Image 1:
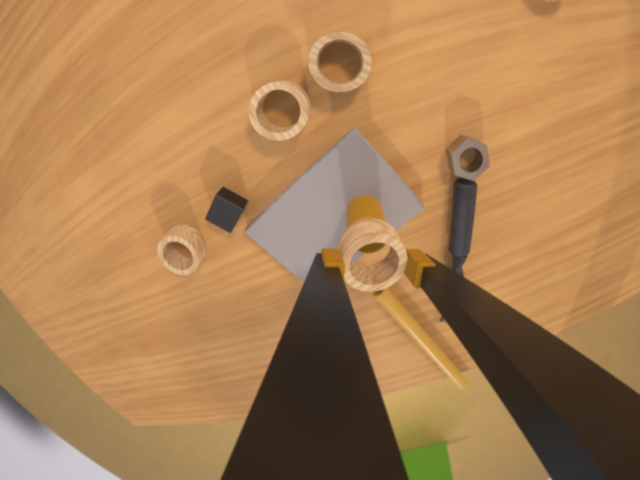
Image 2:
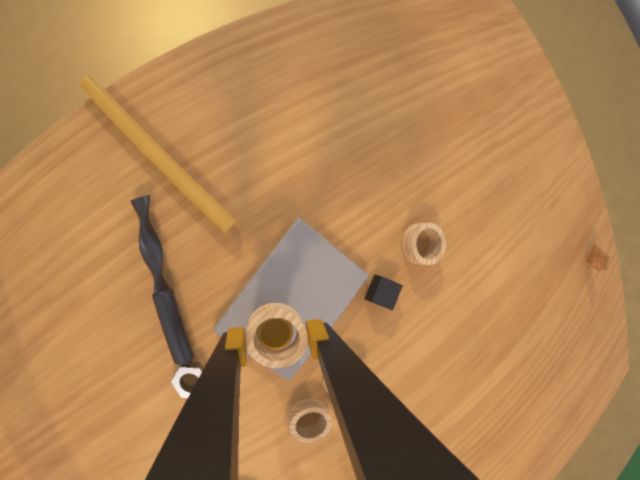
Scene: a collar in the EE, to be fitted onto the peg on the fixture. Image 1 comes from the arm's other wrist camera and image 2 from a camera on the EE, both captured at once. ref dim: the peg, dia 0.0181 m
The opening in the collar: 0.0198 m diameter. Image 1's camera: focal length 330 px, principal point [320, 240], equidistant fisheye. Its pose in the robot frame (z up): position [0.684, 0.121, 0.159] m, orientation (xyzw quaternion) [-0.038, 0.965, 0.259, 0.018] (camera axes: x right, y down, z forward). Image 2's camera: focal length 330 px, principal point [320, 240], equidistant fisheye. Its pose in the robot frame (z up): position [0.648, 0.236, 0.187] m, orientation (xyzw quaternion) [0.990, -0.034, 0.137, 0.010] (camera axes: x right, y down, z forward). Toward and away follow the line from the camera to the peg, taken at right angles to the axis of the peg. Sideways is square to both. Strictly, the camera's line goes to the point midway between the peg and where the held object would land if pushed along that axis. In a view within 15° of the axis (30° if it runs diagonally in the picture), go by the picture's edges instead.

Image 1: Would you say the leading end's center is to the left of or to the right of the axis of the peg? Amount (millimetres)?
1 mm left

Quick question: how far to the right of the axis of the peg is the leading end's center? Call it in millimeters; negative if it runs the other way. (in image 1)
-1

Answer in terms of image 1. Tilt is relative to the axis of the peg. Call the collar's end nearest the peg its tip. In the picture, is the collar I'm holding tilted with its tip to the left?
Yes

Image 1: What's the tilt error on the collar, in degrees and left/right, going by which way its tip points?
6° left

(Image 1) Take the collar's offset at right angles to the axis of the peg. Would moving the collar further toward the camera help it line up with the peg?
Yes

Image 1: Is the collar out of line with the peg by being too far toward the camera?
No

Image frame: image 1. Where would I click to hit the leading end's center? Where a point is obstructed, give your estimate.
[368, 246]

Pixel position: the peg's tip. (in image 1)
[368, 238]

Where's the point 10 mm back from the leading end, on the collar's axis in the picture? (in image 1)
[372, 259]

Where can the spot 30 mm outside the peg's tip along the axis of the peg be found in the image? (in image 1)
[374, 280]

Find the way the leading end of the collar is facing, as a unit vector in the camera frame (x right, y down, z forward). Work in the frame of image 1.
[-0.06, -0.49, 0.87]

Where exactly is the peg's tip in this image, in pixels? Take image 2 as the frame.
[275, 333]

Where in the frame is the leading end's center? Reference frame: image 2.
[275, 330]

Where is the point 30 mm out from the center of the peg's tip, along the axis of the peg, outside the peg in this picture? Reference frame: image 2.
[286, 355]

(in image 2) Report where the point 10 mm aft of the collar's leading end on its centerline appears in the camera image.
[276, 337]

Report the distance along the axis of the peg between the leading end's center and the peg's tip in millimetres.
2 mm

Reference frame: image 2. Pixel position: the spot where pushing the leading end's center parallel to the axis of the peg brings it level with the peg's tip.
[274, 328]

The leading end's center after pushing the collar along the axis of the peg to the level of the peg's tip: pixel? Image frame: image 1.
[367, 243]
